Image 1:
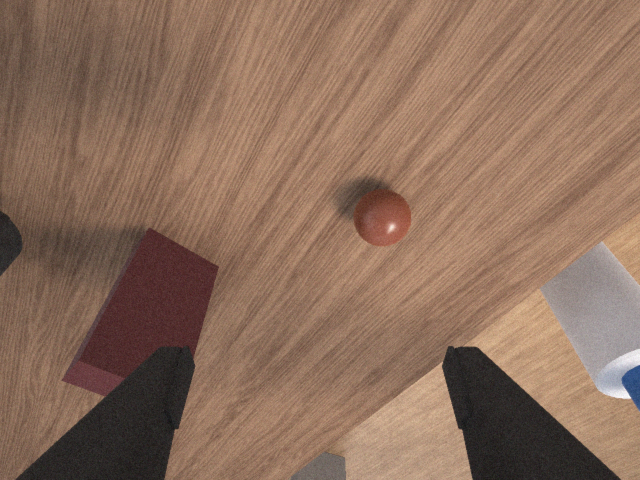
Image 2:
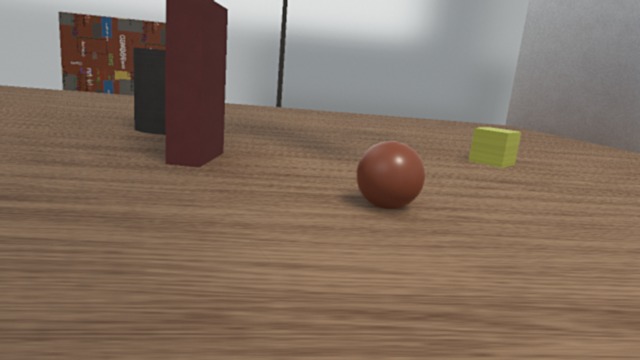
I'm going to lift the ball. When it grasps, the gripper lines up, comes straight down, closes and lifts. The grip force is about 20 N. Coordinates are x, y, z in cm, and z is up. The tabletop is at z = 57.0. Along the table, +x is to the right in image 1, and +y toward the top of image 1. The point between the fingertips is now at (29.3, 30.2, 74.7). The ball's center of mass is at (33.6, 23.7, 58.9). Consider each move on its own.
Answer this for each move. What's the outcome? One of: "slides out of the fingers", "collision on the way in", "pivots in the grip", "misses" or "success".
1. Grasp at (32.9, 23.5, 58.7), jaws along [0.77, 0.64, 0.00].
success
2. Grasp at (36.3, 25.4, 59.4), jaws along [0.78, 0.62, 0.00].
collision on the way in
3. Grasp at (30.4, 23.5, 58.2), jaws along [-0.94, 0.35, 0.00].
collision on the way in
